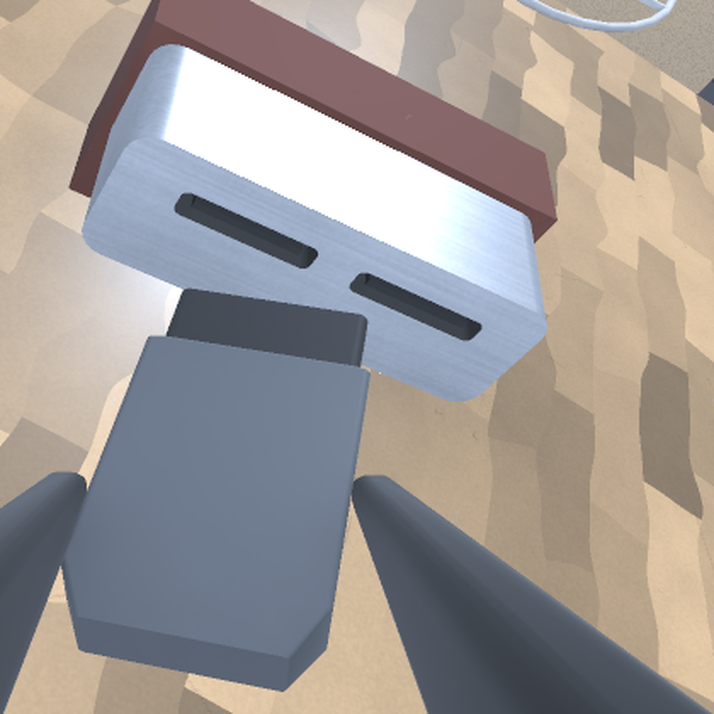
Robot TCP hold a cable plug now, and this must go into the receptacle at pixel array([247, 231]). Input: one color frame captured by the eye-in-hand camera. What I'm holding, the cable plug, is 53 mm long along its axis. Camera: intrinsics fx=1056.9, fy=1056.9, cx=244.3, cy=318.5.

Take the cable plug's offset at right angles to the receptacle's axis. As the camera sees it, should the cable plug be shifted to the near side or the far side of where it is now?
the far side
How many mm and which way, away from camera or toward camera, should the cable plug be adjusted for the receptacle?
16 mm away from the camera.
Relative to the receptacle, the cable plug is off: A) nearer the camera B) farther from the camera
A
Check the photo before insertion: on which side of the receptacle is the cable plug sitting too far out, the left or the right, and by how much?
The right, 5 mm
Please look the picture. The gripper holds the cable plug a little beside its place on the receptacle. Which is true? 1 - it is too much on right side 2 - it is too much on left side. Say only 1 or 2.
1
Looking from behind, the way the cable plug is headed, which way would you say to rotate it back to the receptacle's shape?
Clockwise.
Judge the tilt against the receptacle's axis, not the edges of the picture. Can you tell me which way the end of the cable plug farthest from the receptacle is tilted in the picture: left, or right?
Left
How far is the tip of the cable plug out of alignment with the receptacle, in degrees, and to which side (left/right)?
7 degrees, right
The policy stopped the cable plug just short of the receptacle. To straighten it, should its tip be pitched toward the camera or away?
Its tip should be pitched toward the camera.
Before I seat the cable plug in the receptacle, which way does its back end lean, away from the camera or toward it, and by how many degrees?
Toward the camera, by 3 degrees.
